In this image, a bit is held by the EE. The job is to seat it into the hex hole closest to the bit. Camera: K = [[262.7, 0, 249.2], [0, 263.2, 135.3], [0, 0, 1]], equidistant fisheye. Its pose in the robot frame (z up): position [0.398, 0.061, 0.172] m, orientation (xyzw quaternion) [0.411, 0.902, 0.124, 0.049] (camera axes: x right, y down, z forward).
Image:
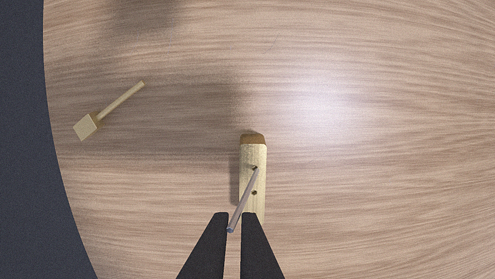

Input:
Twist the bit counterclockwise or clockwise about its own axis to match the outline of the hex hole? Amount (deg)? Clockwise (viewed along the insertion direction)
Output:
Unclear from this view: probably between 44° clockwise and 6° counterclockwise. A closer look or another angle would help.
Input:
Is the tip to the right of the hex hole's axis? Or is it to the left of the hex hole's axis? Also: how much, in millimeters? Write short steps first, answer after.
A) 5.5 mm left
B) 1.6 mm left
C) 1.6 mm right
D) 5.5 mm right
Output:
Tip at (257, 170), hex hole at (254, 168)
Gap along the axis ≈ 2.9 mm
Pushed straight in, it lands at (257, 168)
Its miss has a component of 2.6 px right
Scale that way ≈ 1.64 px/mm
Offset = 2.6 / 1.64 = 1.6 mm
Answer: C
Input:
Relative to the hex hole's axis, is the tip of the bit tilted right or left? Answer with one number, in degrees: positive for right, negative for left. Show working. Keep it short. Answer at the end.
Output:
Tip at (257, 170)
50 mm back along its center line: (237, 214)
If it were straight, that would be at (262, 215)
The difference has a component of 24.5 px left
At about 2.33 px/mm, that's 24.5 / 2.33 = 10.5 mm
Its back end leans asin(10.5 / 50) = 12° that way, so its tip points right
Answer: 12
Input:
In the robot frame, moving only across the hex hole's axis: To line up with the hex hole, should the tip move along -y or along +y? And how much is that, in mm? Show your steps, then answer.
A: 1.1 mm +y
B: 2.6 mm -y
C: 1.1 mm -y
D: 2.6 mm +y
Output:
Move right ≈ -1.6 mm, along [-0.73, 0.69, 0.00]
Move to the far side ≈ 0.0 mm, along [0.69, 0.73, 0.00]
y: -1.6 × 0.69 + 0.0 × 0.73 = -1.1 mm
Answer: C
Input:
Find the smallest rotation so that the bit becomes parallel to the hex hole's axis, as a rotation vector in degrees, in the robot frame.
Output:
[-9, -8, 0]
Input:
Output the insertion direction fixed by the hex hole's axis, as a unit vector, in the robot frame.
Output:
[0.00, 0.00, -1.00]
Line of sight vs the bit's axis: 25°
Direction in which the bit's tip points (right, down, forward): [0.20, -0.26, 0.95]
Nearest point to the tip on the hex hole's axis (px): (254, 170)
